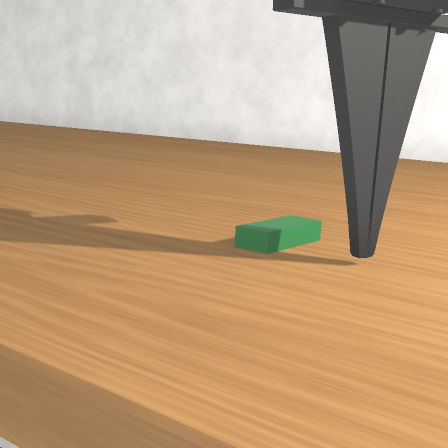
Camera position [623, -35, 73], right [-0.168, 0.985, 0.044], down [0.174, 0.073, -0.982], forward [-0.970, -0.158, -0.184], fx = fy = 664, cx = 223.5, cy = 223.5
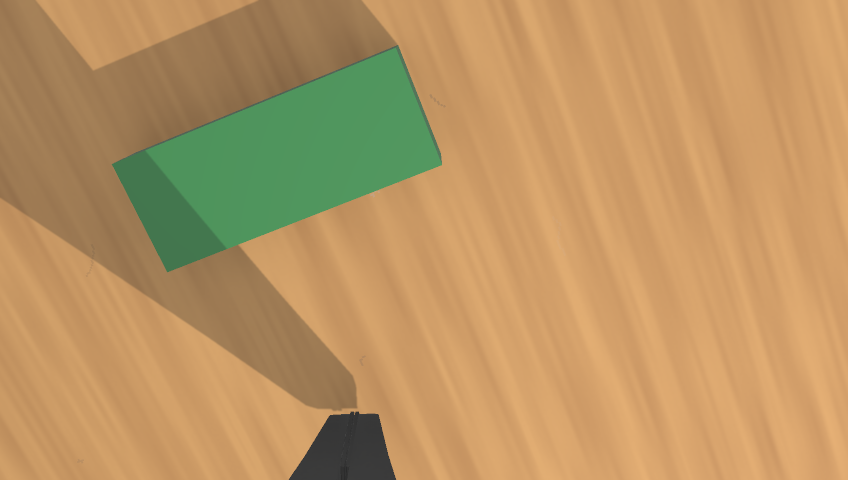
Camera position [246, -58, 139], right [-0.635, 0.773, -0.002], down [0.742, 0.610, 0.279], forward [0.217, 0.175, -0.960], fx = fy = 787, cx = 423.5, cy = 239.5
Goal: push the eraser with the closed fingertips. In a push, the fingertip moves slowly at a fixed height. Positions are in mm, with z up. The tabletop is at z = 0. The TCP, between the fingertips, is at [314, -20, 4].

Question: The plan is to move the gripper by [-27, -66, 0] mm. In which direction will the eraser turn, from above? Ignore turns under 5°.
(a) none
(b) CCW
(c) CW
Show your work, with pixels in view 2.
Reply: The push goes from [355, 425] to [147, 91].
In view 2, it goes mostly up.
The center of mass is at [282, 158].
The push's line passes left of the center of mass.
Pushing up, left of the center of mass, turns it clockwise.
Answer: c
